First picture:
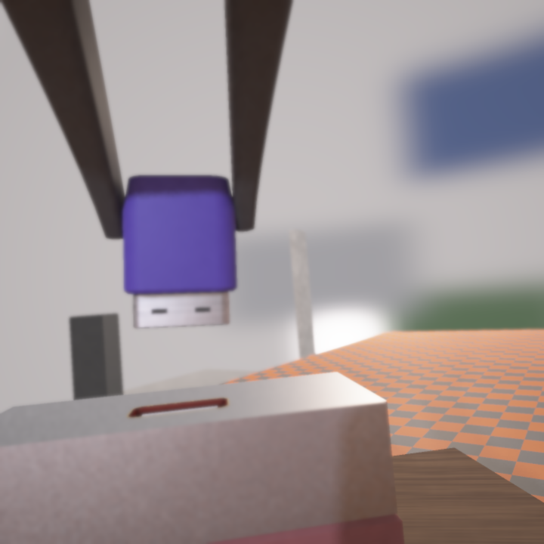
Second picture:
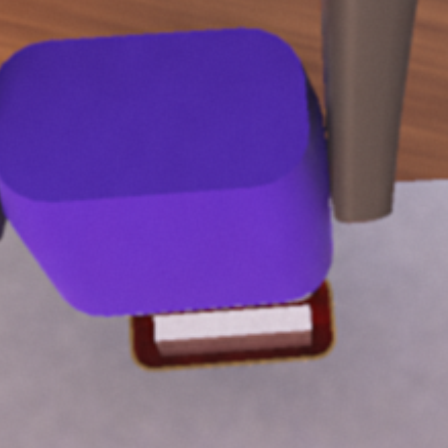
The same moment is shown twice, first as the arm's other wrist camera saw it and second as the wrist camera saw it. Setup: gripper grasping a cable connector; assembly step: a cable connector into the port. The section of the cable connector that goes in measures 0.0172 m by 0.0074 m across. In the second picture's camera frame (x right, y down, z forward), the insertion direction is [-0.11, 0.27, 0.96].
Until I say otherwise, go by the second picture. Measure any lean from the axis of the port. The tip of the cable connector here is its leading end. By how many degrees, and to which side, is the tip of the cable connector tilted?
3° to the right
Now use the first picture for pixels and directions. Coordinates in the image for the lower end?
x=183, y=325
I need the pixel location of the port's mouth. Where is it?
x=179, y=407
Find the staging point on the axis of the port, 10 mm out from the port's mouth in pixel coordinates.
x=176, y=352
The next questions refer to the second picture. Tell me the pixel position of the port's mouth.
x=232, y=320
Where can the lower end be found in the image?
x=203, y=265
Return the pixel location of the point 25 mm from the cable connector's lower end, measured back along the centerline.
x=155, y=128
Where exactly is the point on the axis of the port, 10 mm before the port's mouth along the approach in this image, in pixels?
x=227, y=284
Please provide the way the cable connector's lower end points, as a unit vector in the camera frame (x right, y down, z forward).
[-0.06, 0.27, 0.96]
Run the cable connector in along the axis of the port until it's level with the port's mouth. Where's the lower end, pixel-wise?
x=214, y=320
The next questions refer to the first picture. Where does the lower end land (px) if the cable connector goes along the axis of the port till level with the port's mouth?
x=188, y=406
